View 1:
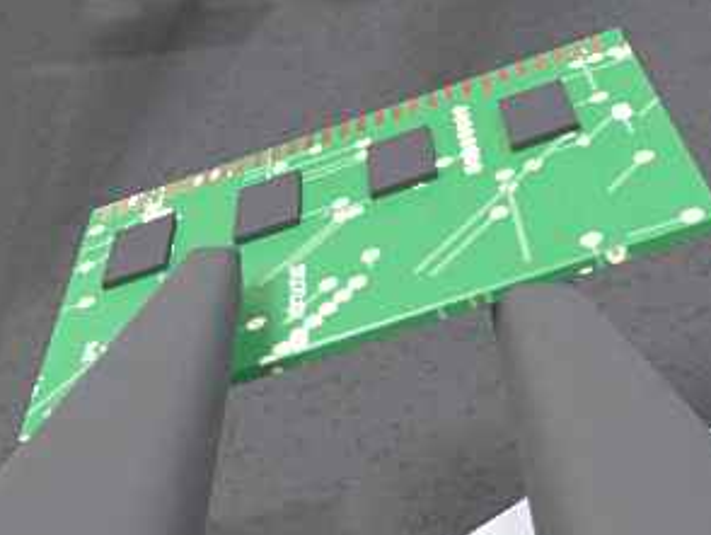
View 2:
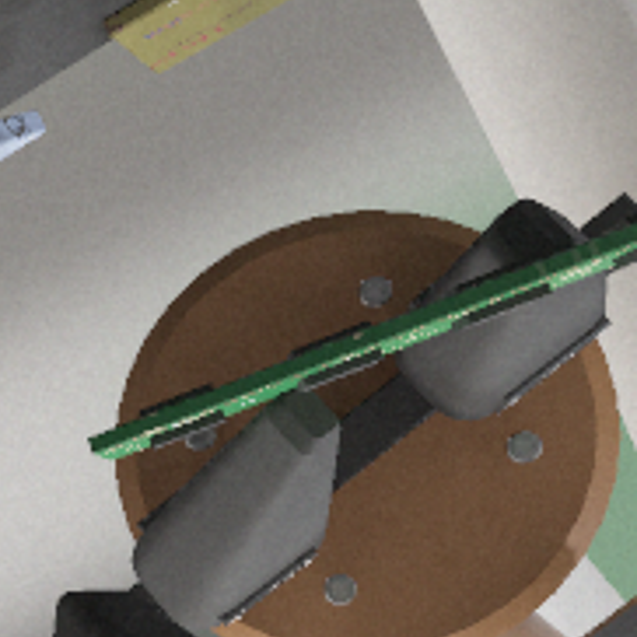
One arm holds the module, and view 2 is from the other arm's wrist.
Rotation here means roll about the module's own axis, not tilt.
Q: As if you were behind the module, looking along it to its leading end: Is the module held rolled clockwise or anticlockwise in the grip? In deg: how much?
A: Anticlockwise, 19°
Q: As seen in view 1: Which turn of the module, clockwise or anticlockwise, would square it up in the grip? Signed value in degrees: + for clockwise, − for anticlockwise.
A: 19
